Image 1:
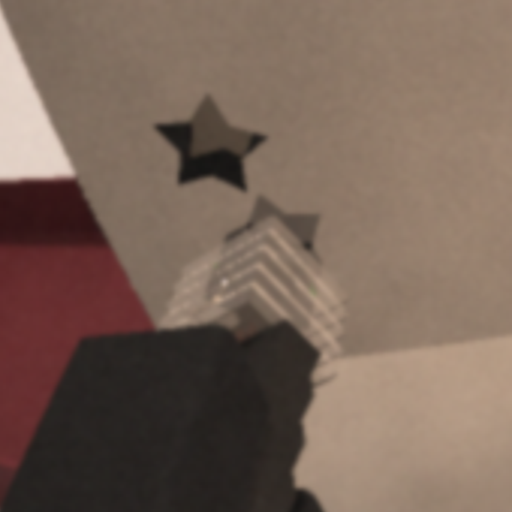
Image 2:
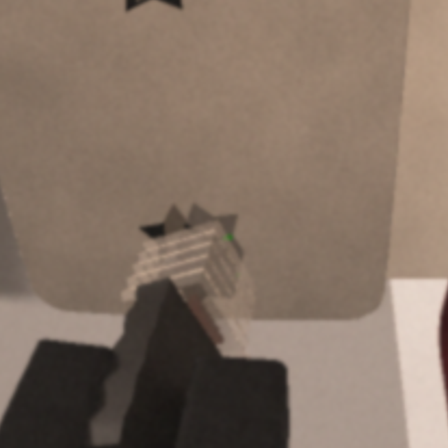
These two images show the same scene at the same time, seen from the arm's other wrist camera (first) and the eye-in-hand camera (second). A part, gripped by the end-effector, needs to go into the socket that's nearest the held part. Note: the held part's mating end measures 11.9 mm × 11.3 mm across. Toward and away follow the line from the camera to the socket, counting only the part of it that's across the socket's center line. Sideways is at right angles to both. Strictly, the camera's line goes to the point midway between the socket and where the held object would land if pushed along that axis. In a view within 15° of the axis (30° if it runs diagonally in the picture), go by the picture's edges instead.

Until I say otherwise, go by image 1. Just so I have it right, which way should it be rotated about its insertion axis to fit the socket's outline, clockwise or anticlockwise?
Clockwise
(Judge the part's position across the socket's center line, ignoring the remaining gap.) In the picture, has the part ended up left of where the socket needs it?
No
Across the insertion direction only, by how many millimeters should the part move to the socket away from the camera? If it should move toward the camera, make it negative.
-1.8 mm
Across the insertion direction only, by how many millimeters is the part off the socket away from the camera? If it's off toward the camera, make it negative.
+1.8 mm
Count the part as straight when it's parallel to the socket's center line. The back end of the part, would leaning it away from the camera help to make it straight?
Yes
